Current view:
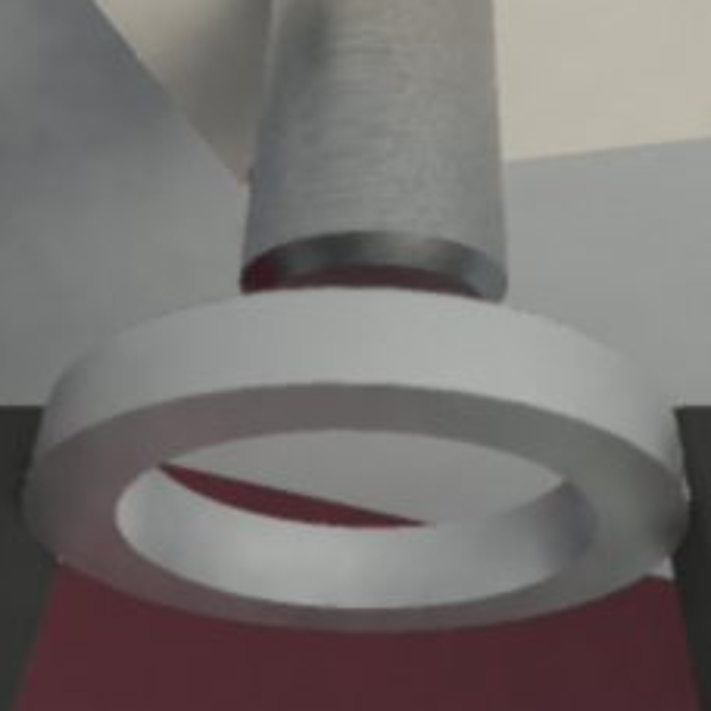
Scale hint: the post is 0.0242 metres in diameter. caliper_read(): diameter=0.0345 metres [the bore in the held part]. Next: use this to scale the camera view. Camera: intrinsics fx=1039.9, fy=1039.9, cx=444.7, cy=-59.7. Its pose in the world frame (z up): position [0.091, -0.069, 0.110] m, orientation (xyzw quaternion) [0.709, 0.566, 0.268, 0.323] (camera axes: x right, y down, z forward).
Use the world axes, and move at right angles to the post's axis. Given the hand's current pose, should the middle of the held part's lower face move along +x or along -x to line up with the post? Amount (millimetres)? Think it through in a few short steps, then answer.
Move right ≈ 0.4 mm, along [0.28, 0.96, 0.00]
Move farther from the camera ≈ 5.7 mm, along [0.96, -0.28, 0.00]
x: 0.4 × 0.28 + 5.7 × 0.96 = 5.6 mm
So: 5.6 mm +x
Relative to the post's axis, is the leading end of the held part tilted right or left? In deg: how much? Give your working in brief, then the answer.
Leading end at (364, 446)
10 mm back along its center line: (356, 593)
If it were straight, that would be at (359, 598)
The difference has a component of 3.2 px left
At about 14.29 px/mm, that's 3.2 / 14.29 = 0.2 mm
Its back end leans asin(0.2 / 10) = 1° that way, so its leading end points right
So: 1° right
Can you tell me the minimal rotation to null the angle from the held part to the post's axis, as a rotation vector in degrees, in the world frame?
[1, 8, 0]
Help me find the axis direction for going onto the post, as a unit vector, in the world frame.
[0.00, 0.00, -1.00]
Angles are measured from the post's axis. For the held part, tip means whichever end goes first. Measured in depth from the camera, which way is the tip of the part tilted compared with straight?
Away from the camera
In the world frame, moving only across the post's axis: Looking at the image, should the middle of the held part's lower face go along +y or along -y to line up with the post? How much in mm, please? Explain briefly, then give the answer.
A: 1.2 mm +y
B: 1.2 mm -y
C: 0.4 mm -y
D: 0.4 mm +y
Move right ≈ 0.4 mm, along [0.28, 0.96, 0.00]
Move farther from the camera ≈ 5.7 mm, along [0.96, -0.28, 0.00]
y: 0.4 × 0.96 + 5.7 × -0.28 = -1.2 mm
So: B
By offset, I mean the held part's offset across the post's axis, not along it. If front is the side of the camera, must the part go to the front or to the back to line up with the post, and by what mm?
To the back, 5.7 mm.
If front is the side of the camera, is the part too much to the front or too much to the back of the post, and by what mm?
Too much to the front, 5.7 mm.
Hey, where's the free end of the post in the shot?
(373, 310)
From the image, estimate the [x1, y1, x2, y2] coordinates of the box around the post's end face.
[259, 264, 486, 349]
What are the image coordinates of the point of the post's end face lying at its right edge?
(486, 311)
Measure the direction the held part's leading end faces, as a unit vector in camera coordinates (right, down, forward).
[0.00, -0.67, 0.74]
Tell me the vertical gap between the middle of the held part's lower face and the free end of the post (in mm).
12.7
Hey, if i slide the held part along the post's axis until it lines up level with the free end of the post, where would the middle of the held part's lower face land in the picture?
(369, 285)
